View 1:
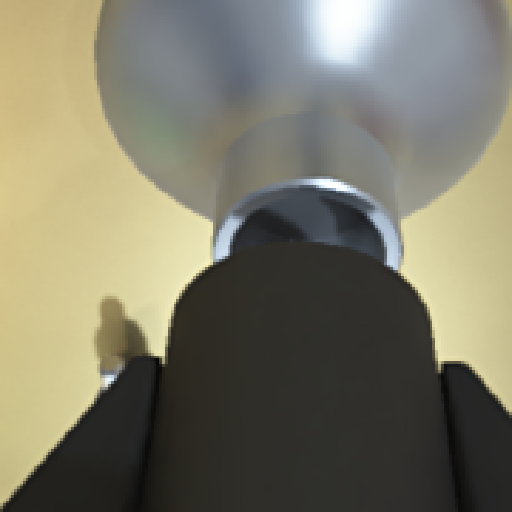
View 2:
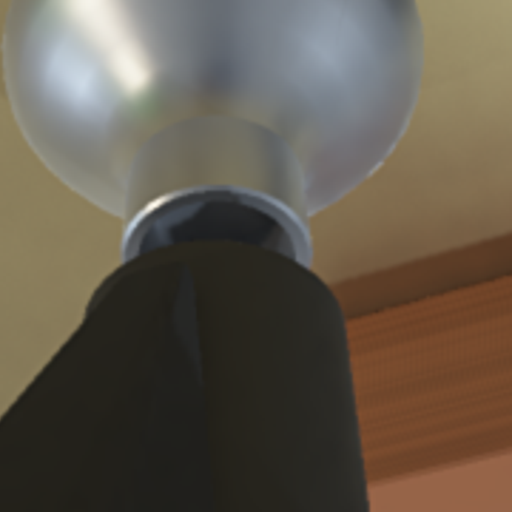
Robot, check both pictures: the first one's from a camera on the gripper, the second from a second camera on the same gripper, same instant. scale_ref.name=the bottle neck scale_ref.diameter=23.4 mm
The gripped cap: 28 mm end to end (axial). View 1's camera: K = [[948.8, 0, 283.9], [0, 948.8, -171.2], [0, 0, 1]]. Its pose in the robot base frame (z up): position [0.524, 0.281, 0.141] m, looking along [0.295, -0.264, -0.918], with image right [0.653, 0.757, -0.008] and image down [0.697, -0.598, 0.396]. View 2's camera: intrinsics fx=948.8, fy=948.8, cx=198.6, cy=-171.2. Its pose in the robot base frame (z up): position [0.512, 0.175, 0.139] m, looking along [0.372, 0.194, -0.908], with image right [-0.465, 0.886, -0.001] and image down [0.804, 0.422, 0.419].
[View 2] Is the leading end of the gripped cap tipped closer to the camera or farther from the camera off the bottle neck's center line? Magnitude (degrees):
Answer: 0°

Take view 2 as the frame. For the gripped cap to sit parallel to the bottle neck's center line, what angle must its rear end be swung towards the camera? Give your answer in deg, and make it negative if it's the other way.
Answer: 0

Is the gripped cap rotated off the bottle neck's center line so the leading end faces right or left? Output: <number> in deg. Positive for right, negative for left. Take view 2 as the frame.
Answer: 1
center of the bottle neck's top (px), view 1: [307, 256]
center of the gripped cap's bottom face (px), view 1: [300, 335]
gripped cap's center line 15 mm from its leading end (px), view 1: [299, 474]
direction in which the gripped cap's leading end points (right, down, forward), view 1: [0.02, -0.41, 0.91]
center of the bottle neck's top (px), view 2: [216, 259]
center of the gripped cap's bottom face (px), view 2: [213, 334]
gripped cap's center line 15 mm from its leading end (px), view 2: [212, 473]
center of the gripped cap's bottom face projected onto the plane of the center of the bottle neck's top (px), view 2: [212, 254]
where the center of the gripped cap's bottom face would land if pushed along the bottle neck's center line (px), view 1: [300, 257]

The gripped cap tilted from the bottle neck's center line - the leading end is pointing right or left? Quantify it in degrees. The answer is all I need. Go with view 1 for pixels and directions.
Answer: right, 1°
